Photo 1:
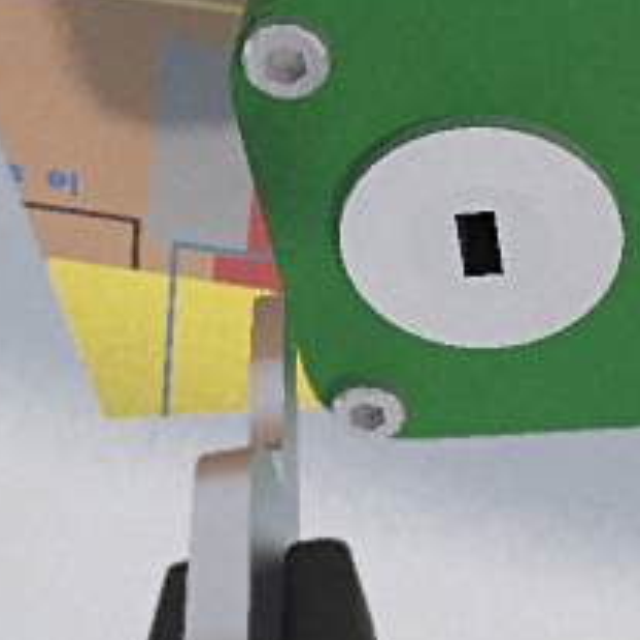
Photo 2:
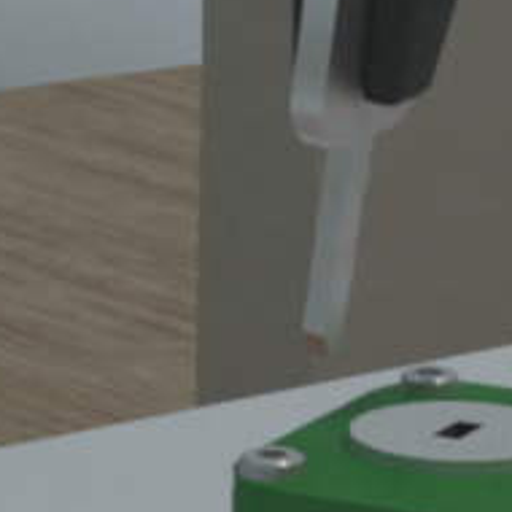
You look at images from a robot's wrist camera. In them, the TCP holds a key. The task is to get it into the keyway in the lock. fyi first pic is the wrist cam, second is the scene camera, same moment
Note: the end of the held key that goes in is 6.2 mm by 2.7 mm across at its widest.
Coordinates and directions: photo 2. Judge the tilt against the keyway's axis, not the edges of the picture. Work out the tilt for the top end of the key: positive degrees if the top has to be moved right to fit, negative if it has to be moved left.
-6°
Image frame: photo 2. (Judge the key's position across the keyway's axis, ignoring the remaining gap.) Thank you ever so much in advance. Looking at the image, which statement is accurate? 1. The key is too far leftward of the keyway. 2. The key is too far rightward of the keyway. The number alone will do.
1
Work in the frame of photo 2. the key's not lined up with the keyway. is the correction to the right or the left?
to the right
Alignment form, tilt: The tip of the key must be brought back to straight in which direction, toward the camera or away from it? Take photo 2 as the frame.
The tip must be brought back 4° toward the camera.
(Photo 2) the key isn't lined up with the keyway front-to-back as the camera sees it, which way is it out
back, away from the camera
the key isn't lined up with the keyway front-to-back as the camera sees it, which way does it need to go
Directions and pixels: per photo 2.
forward, toward the camera
